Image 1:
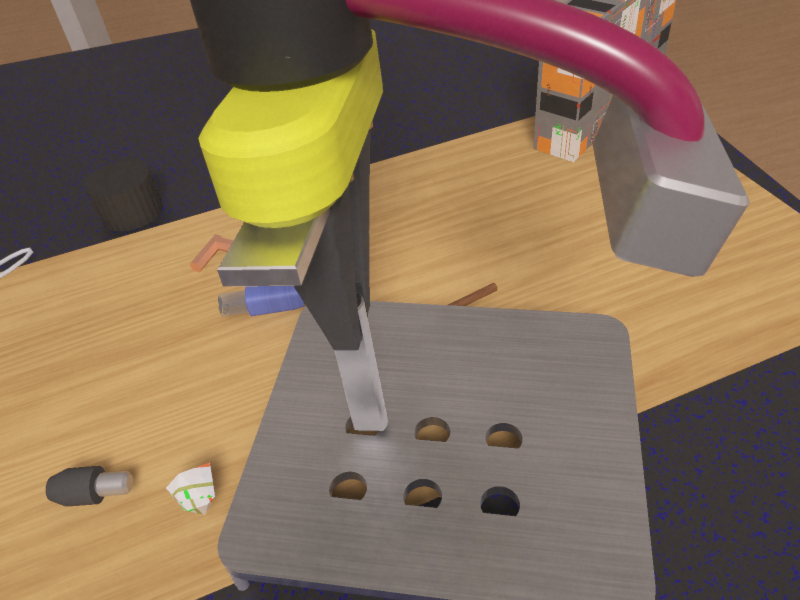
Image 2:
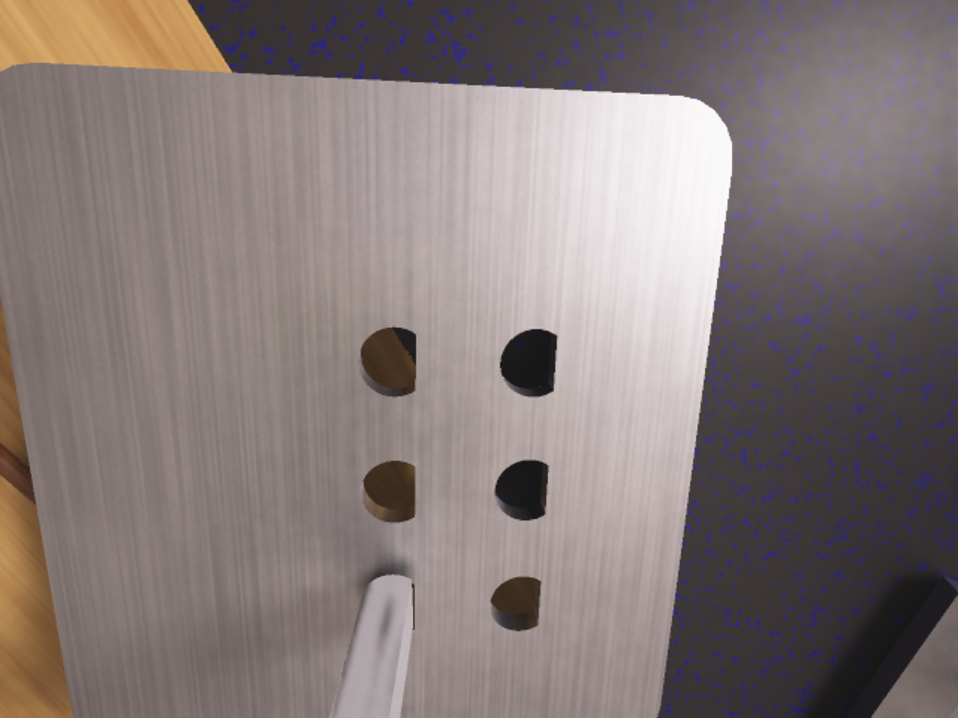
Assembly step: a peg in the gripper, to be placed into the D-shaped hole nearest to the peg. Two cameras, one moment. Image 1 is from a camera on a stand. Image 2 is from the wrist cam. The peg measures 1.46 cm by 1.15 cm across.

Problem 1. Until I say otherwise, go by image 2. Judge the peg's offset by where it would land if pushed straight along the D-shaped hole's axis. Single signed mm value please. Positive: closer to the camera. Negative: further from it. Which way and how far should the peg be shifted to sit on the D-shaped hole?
-3.6
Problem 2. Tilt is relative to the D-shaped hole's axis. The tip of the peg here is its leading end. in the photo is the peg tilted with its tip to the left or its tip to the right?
right
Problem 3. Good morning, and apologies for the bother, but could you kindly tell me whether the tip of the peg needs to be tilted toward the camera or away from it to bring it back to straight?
Away
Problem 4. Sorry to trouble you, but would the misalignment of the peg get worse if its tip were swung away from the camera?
No
